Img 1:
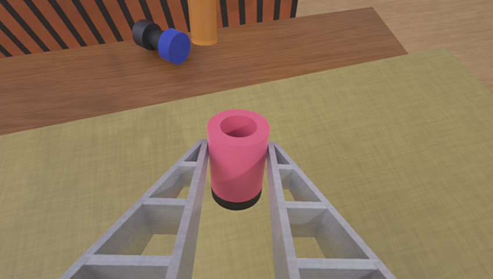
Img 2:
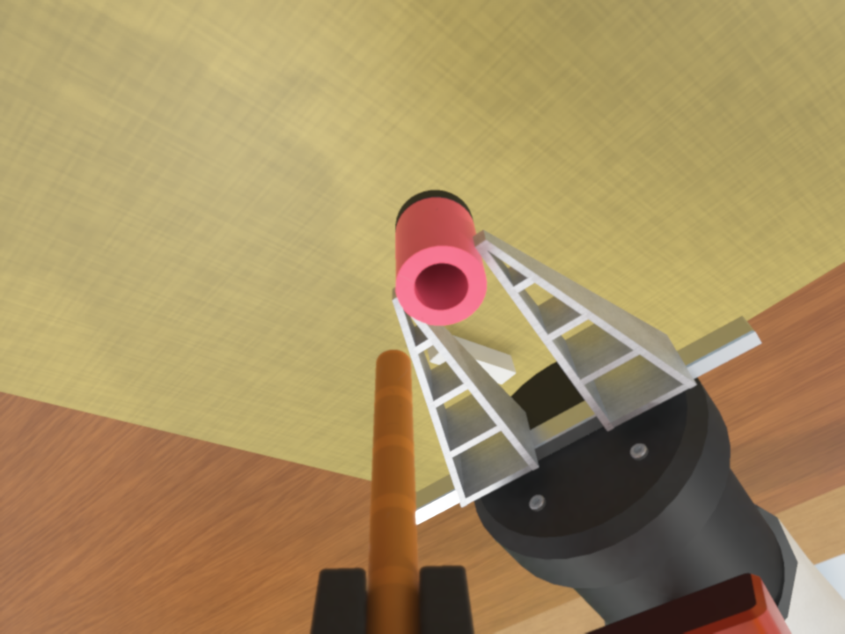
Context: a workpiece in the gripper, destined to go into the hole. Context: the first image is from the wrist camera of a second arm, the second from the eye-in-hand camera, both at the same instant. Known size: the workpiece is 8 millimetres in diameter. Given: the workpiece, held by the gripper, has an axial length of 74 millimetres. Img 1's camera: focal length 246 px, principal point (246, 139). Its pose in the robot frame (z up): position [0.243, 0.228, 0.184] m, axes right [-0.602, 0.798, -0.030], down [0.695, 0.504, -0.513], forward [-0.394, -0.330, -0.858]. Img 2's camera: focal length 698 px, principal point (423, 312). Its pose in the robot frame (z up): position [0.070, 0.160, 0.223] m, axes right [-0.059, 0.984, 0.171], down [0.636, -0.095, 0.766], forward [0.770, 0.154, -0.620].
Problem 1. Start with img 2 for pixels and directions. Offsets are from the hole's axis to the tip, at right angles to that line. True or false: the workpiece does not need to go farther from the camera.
True
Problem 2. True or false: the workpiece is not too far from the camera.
False
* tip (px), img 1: (204, 41)
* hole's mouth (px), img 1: (238, 125)
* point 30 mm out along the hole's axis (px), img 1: (241, 45)
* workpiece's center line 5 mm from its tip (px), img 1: (203, 24)
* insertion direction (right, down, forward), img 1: [-0.05, 0.78, 0.63]
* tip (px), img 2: (393, 363)
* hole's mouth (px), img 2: (441, 287)
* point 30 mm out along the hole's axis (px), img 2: (449, 354)
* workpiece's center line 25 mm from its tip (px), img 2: (393, 439)
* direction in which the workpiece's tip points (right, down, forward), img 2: [-0.04, -0.53, 0.85]
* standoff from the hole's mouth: 0.0291 m
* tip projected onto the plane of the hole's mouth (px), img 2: (393, 297)
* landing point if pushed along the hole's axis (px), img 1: (208, 117)
